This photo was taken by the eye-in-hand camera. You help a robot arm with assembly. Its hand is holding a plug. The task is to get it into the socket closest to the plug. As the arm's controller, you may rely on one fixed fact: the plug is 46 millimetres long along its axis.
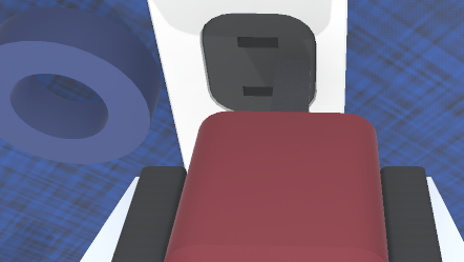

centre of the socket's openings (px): (260, 67)
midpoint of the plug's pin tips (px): (294, 88)
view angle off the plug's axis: 39 degrees

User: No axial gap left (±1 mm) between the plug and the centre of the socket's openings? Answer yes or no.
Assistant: yes
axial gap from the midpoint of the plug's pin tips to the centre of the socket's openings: 1 mm
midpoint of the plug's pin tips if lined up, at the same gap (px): (259, 71)
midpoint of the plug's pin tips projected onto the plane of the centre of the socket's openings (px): (294, 84)

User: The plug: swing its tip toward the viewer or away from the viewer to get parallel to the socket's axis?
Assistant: toward

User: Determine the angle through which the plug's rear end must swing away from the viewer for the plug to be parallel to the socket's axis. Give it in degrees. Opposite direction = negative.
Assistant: 7

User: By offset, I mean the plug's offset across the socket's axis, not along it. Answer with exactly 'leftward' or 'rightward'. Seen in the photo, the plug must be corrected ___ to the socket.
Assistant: leftward

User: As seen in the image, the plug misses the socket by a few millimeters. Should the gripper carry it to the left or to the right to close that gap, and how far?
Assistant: To the left, 7 mm

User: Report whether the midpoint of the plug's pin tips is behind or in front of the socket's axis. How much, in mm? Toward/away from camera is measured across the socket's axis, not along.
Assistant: behind, 3 mm

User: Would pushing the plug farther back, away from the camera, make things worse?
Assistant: Yes

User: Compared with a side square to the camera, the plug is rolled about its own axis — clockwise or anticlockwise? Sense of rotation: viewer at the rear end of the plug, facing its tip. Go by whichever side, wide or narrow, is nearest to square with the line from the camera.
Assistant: anticlockwise

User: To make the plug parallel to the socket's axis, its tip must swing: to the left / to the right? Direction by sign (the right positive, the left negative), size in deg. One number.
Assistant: 0

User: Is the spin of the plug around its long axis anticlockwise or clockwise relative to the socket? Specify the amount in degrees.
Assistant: clockwise, 1 degree
